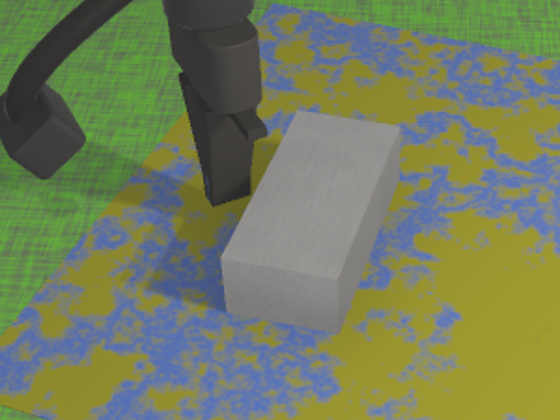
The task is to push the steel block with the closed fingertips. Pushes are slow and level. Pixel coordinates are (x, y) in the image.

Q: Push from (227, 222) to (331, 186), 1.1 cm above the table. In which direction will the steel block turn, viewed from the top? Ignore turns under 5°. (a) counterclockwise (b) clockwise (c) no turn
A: b
